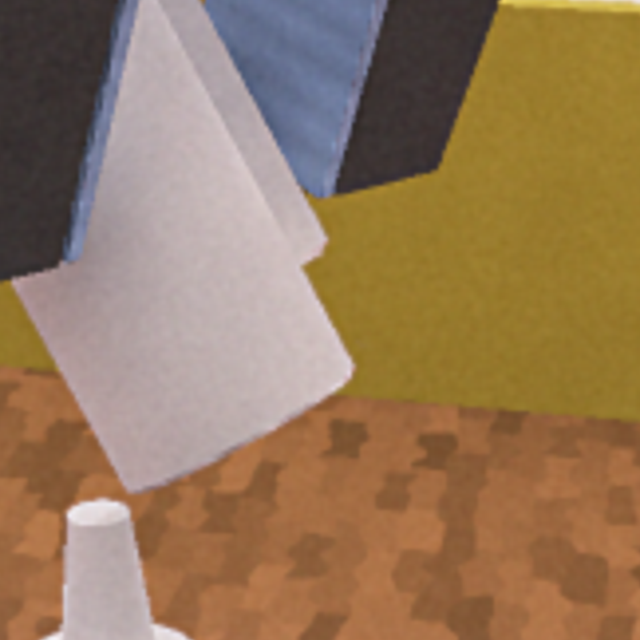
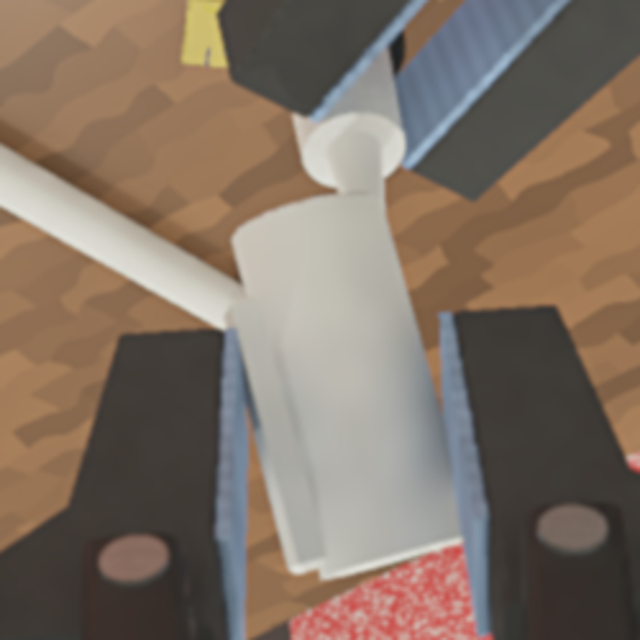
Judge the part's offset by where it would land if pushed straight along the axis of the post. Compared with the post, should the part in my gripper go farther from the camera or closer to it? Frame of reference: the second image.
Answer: It should go farther from the camera.
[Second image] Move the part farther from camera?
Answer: Yes
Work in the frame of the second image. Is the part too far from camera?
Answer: No
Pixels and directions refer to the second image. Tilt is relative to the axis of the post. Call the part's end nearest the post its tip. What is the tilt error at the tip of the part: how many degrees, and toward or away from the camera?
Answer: 29.7° toward the camera
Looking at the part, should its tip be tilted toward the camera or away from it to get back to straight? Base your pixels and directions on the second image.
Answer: away
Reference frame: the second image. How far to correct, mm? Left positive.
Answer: -5.6 mm
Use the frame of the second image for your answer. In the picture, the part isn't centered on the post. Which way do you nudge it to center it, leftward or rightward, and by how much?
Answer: Rightward, 5.6 mm
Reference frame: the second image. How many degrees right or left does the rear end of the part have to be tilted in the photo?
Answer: 4.8° left.
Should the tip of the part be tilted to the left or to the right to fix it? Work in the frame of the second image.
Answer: The tip should be tilted to the right.
